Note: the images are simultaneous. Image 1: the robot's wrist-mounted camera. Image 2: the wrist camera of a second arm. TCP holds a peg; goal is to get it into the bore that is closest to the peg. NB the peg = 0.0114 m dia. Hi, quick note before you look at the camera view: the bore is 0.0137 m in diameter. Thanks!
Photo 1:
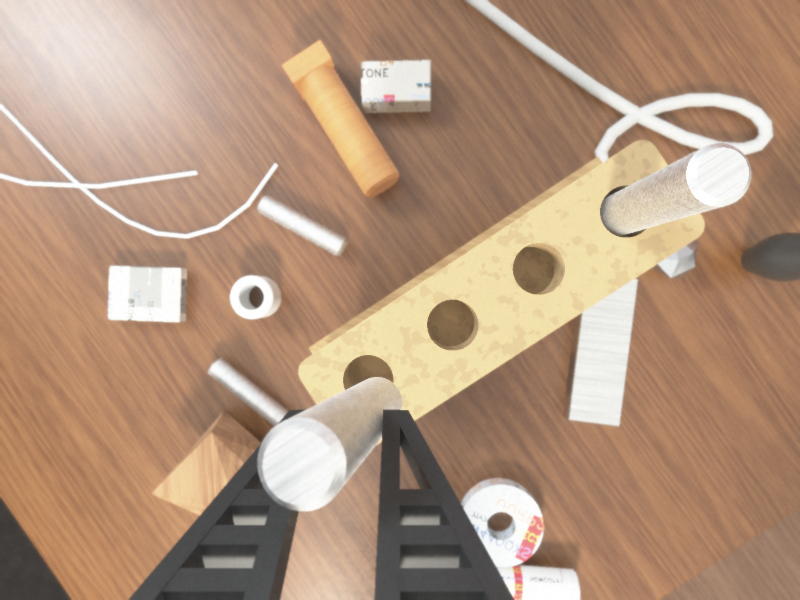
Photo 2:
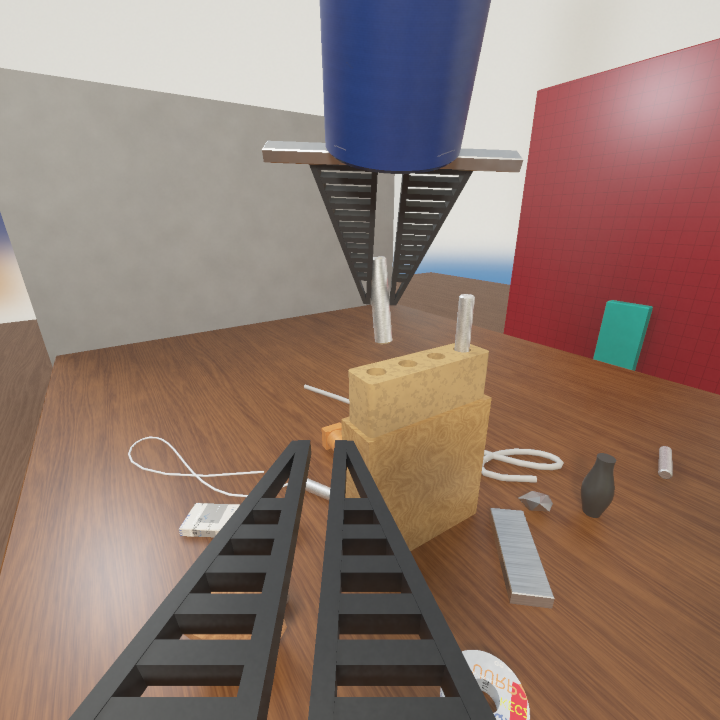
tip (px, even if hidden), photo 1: x=378, y=401
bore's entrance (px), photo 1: x=368, y=380
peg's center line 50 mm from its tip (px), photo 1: x=308, y=458
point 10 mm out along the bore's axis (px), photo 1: x=363, y=387
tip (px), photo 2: x=383, y=342
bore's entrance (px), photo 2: x=376, y=371
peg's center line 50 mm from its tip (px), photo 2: x=377, y=263
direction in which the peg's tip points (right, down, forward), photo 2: [0.10, 0.95, 0.30]
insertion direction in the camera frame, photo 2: [0.01, 0.93, 0.36]
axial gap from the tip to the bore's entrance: 21 mm
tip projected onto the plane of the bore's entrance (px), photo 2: x=383, y=372
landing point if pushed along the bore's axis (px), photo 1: x=385, y=384

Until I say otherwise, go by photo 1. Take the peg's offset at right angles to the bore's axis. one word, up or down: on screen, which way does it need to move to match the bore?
up

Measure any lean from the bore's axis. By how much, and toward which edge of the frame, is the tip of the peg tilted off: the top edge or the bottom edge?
4° toward the bottom edge

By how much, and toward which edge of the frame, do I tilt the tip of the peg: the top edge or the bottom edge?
4° toward the top edge

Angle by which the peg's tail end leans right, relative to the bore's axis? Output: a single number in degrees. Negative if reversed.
-5

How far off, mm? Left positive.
-5 mm

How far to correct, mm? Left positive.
5 mm
